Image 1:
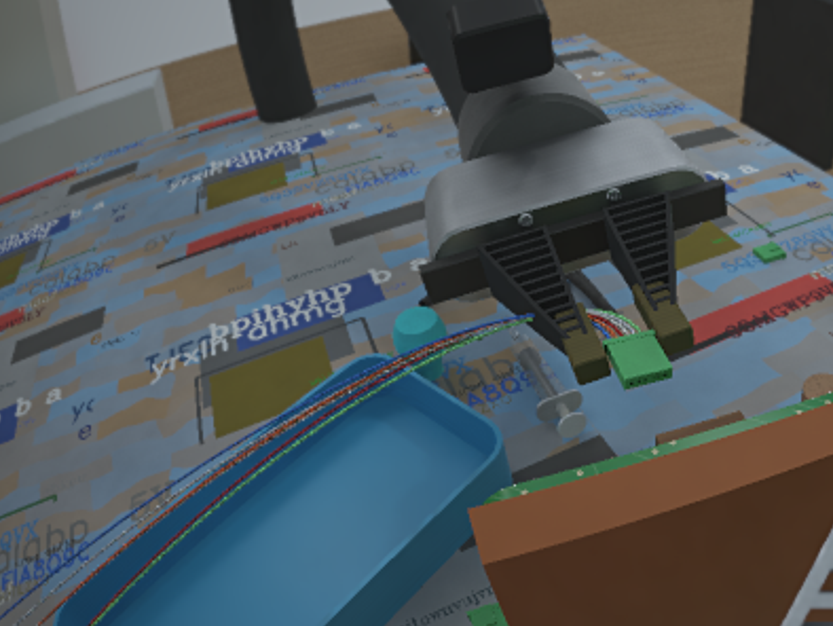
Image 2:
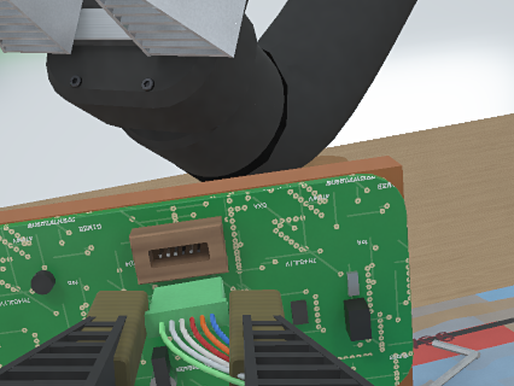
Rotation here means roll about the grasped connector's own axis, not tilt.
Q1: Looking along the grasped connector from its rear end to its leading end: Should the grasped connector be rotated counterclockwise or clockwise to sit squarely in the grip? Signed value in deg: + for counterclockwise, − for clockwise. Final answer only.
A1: -9
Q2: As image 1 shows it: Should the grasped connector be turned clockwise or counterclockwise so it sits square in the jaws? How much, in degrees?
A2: 9° counterclockwise
